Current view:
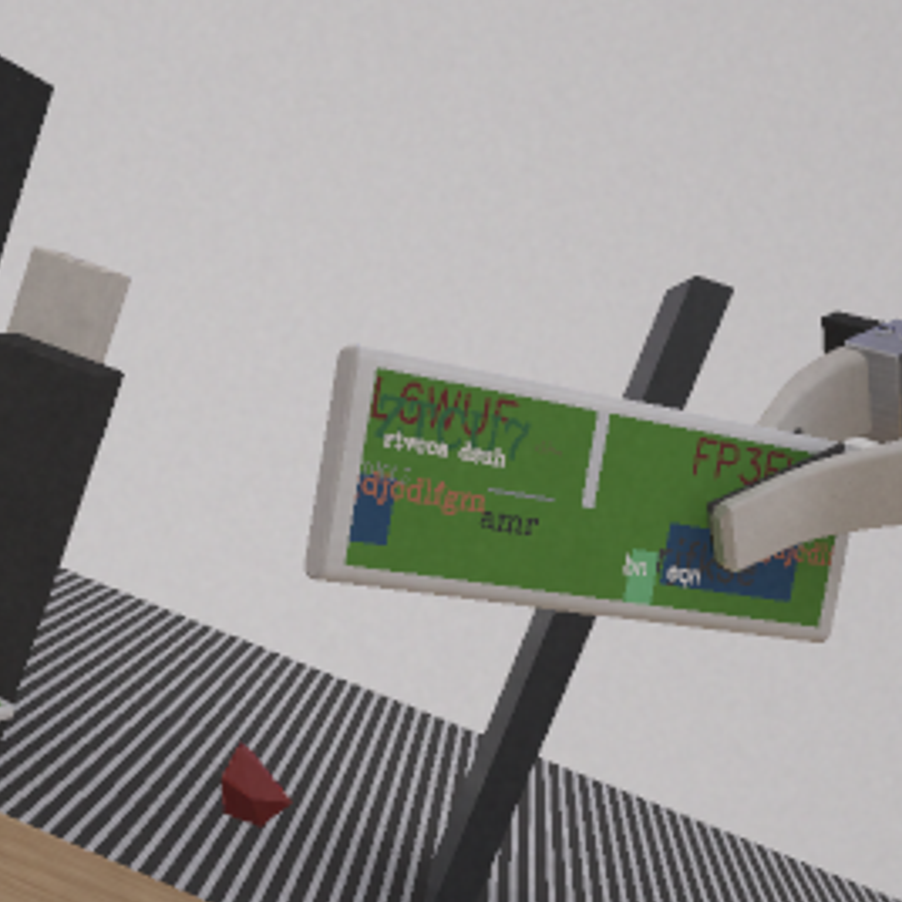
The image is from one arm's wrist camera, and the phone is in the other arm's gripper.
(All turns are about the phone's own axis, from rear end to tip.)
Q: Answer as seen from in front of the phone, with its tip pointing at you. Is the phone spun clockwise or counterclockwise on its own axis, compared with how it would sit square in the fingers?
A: Counterclockwise

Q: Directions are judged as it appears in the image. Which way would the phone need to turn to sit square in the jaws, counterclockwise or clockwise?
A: Clockwise

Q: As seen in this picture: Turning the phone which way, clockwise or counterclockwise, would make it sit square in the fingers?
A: Clockwise
